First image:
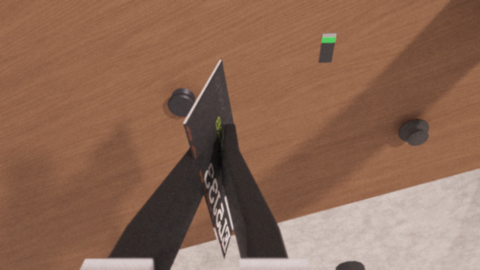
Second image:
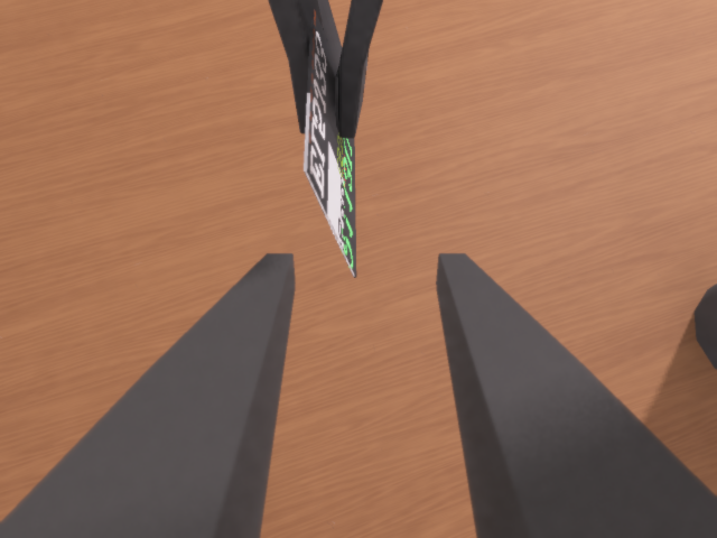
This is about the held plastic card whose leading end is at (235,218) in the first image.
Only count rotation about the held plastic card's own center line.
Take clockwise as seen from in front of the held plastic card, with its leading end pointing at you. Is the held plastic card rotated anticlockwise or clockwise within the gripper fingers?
anticlockwise
